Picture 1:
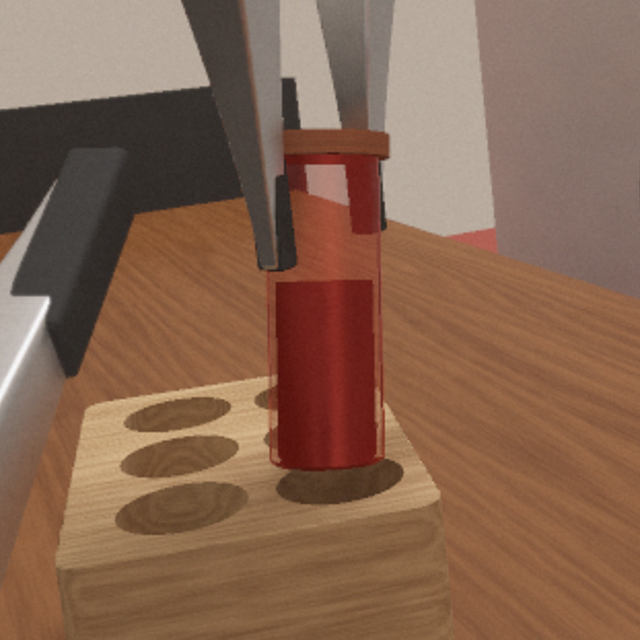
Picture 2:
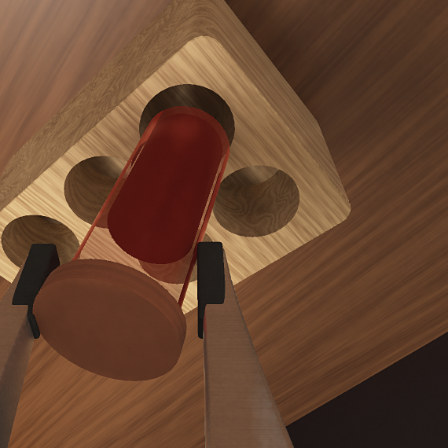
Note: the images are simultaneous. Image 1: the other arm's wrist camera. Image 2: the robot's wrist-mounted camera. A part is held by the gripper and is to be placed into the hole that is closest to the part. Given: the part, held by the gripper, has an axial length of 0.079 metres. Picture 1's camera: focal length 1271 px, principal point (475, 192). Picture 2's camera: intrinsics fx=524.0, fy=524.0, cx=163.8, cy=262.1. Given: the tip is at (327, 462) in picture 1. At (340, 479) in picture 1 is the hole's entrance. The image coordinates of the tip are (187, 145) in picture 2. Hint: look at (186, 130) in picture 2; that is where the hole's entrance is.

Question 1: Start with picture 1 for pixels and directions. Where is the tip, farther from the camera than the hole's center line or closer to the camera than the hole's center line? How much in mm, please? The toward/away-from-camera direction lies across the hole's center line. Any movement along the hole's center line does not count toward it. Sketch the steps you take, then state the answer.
Picture 1: tip at (327, 462), hole at (340, 479)
Picture 2: tip at (187, 145), hole at (186, 130)
Let g be the gap along the axis, d the offset away from picture 1's camera, and s the offset to the right in picture 1
s ≈ -2.5 mm
In picture 1 it looks 4.3 mm out along the axis: 0.94 g + 0.35 d = 4.3
In picture 2 it looks 0.2 mm across the axis (right is positive): -0.81 d - 0.59 s = 0.2
Solving: g = 4.0 mm, d = 1.6 mm
Final answer: Farther, 1.6 mm
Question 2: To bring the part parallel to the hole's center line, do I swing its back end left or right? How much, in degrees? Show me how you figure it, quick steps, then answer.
Tip at (327, 462)
50 mm back along its center line: (323, 255)
If it were straight, that would be at (304, 260)
The difference has a component of 19.8 px right
At about 4.2 px/mm, that's 19.8 / 4.2 = 4.7 mm
Its back end leans asin(4.7 / 50) = 5° that way, so its tip points left
Final answer: Left, 5°
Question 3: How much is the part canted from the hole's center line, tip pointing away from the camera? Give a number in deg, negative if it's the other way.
-11
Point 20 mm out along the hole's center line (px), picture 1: (331, 399)
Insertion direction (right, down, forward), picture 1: [0.09, 0.98, 0.15]
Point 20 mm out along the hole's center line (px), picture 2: (186, 162)
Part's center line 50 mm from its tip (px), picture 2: (143, 245)
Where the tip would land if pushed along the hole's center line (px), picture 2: (187, 139)
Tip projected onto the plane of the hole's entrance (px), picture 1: (329, 478)
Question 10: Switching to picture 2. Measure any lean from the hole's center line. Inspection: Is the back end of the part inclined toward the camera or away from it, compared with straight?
The back end is inclined 2° away from the camera.
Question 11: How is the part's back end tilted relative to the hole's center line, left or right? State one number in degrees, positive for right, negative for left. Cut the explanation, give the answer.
-12
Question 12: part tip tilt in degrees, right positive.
12
